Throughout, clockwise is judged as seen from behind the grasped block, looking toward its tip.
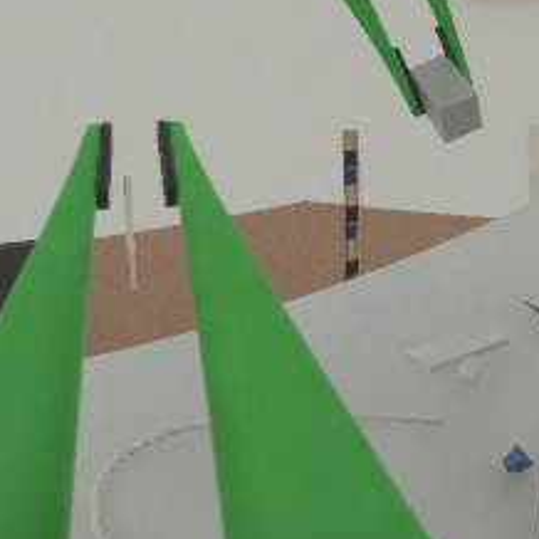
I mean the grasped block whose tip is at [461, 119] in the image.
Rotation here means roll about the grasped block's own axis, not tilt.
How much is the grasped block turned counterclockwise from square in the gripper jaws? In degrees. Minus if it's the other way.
3
